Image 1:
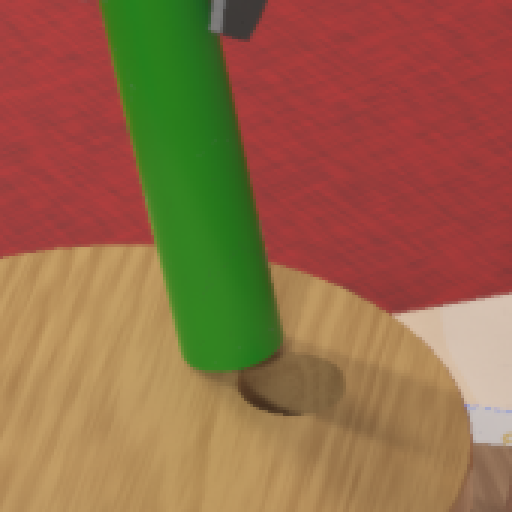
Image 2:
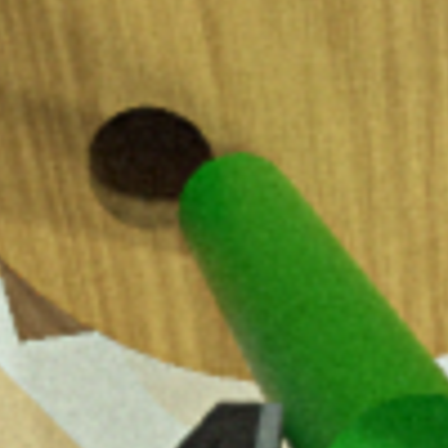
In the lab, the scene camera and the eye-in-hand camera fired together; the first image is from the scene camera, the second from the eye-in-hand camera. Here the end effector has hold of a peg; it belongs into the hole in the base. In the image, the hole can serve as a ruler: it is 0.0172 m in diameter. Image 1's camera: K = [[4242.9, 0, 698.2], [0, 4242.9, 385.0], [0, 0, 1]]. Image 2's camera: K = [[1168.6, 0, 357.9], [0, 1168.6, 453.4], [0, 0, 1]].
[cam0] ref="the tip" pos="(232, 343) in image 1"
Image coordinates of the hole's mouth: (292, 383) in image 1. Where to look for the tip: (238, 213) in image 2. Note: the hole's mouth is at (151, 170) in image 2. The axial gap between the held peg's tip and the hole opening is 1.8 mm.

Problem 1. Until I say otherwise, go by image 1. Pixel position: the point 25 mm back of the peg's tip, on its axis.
(202, 207)

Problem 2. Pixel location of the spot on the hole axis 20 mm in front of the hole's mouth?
(293, 277)

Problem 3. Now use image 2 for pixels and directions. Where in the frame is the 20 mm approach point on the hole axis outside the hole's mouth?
(144, 222)

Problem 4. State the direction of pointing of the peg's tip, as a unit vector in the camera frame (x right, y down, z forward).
[-0.30, -0.50, 0.82]

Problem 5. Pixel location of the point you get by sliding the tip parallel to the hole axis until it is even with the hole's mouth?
(238, 208)

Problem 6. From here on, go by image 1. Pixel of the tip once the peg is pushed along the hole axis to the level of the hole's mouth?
(232, 352)

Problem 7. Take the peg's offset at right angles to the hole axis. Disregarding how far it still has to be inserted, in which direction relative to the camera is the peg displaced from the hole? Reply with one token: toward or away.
away

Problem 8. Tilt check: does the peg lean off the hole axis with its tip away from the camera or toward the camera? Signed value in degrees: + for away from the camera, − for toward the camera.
-3

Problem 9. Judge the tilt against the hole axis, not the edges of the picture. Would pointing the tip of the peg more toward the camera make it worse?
Yes

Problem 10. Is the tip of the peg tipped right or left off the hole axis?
right

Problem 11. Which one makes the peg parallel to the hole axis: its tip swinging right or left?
left

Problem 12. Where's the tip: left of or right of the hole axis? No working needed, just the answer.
left

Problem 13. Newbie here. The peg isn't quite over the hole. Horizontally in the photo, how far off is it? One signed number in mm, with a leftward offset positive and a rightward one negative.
+9.4 mm
